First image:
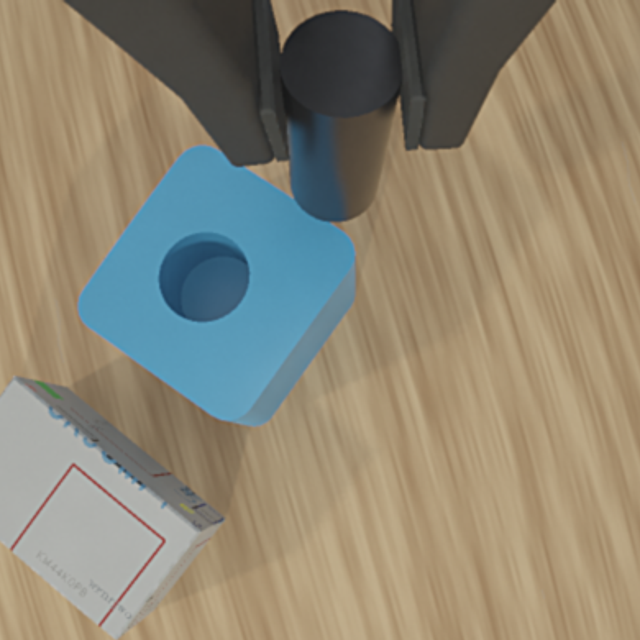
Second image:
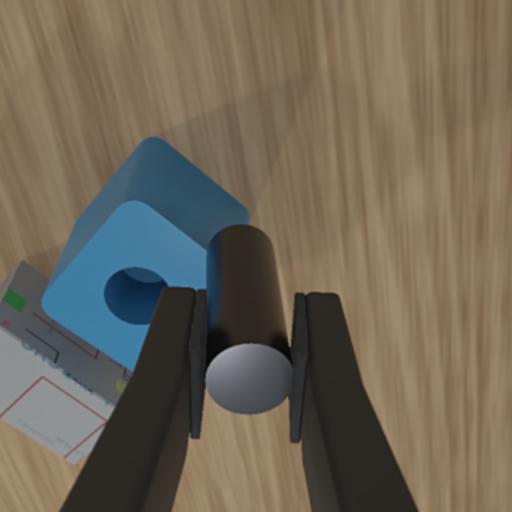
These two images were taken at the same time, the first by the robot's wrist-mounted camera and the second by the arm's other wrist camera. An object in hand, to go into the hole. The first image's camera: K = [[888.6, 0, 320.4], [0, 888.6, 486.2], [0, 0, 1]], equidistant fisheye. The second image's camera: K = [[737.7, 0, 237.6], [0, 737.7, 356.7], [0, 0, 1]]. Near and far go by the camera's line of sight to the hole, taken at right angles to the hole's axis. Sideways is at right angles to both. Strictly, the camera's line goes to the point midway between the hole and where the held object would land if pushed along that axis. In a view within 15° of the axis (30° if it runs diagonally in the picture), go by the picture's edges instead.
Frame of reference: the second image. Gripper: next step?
Swing the object's tail end 3 deg to the left, pivoting on its tip. Move the object 25 mm to the left and 20 mm away from the viewer. Then push it straight in.
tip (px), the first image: (334, 180)
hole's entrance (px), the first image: (203, 276)
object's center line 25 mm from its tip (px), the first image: (337, 134)
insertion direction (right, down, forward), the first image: [0.04, -0.04, 1.00]
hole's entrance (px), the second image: (137, 296)
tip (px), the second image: (240, 255)
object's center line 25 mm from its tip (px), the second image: (244, 306)
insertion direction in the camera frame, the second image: [0.01, -0.59, 0.81]
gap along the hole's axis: 4 mm
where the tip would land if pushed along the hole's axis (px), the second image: (240, 247)
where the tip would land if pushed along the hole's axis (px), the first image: (334, 187)
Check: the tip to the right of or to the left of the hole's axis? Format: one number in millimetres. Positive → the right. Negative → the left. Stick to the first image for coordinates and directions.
31
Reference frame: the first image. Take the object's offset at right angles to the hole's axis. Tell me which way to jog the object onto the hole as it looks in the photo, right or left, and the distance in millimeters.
Left, 31 millimeters
